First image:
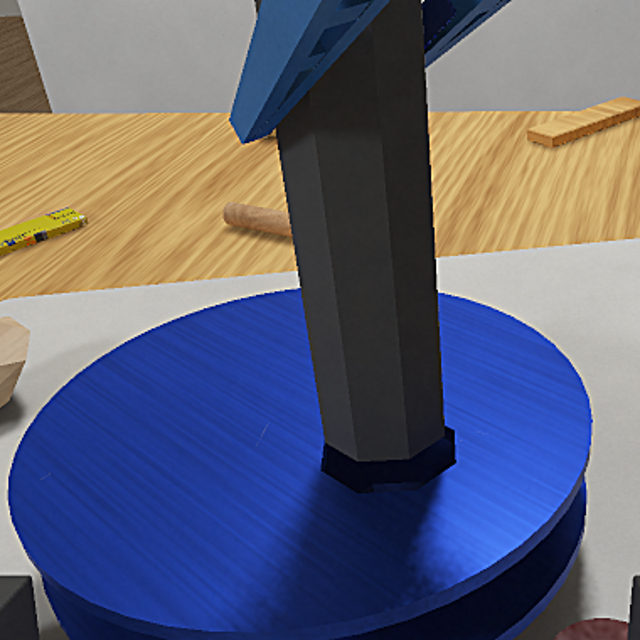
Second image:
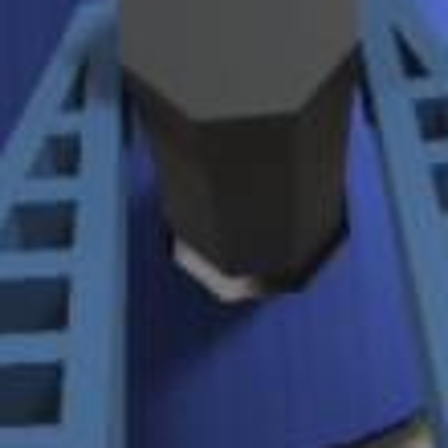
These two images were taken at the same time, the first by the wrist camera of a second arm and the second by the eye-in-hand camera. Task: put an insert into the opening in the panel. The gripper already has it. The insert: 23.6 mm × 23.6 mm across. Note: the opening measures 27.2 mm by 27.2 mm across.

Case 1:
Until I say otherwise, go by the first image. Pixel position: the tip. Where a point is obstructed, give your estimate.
(385, 424)
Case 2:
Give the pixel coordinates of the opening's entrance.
(388, 449)
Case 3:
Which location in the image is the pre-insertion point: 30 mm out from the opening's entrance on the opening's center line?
(374, 318)
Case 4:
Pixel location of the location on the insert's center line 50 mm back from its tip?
(359, 176)
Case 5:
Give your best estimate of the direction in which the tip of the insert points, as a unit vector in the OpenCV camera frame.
[0.09, 0.78, 0.62]
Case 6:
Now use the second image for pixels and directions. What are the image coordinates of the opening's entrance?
(255, 208)
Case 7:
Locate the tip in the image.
(254, 197)
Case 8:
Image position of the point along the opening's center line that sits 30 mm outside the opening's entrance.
(249, 156)
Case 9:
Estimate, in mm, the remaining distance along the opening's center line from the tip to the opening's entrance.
6 mm
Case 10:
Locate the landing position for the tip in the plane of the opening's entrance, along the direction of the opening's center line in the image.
(255, 207)
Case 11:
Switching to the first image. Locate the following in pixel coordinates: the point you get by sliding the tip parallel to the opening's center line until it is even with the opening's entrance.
(388, 449)
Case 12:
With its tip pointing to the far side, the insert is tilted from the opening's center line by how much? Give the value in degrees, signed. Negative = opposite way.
-0.3
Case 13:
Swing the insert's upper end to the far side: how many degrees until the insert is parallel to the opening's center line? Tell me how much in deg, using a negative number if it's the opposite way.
-0.3
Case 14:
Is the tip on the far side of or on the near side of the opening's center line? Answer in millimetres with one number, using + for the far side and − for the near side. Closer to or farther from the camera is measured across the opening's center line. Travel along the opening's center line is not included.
0
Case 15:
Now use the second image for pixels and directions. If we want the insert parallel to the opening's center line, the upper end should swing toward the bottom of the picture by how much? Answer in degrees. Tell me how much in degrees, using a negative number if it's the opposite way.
0.2
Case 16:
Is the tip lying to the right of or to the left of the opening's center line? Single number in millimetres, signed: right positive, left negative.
0
